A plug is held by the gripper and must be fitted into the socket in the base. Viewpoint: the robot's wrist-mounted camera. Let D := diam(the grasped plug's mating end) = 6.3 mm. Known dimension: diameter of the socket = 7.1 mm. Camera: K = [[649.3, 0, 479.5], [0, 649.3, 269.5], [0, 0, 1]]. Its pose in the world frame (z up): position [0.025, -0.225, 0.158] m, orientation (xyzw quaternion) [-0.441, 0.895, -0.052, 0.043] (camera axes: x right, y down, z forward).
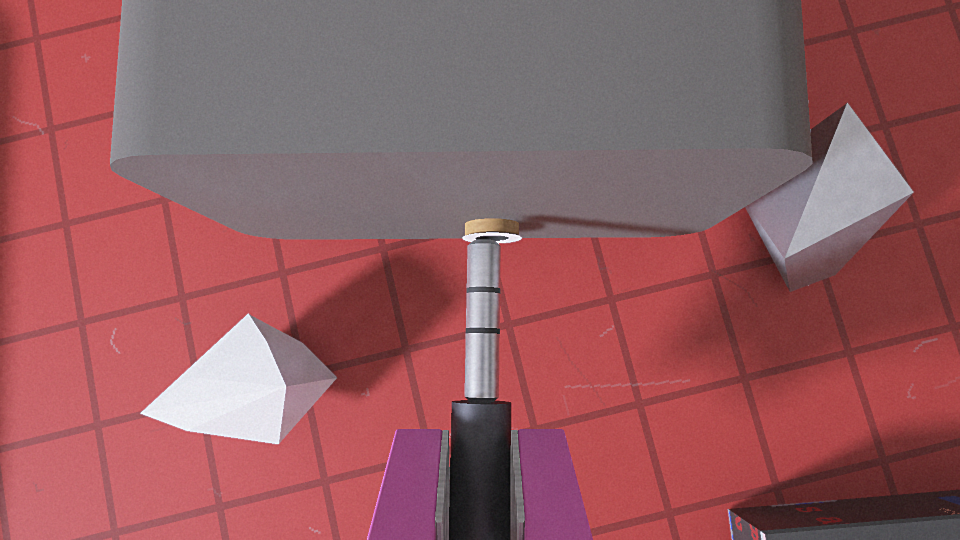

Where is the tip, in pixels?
(484, 241)

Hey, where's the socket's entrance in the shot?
(492, 238)

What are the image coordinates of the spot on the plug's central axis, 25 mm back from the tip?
(482, 374)

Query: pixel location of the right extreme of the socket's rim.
(509, 238)

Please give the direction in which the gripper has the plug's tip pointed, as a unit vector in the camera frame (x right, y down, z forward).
[0.02, -0.99, 0.13]

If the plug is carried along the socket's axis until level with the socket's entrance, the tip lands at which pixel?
(484, 227)

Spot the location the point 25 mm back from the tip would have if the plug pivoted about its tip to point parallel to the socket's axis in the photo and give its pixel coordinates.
(484, 374)

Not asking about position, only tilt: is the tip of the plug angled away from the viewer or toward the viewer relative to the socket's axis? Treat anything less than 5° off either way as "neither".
neither

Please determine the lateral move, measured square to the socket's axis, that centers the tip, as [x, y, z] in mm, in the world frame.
[-0.8, -1.1, -11.1]

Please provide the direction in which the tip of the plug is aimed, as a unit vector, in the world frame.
[0.78, -0.62, 0.00]

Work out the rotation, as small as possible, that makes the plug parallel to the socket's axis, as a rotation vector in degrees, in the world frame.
[0, 0, 1]

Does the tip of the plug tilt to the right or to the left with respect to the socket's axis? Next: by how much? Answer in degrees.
1° right

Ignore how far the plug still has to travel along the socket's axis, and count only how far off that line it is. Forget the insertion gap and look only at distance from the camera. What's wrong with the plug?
Too close to the camera.
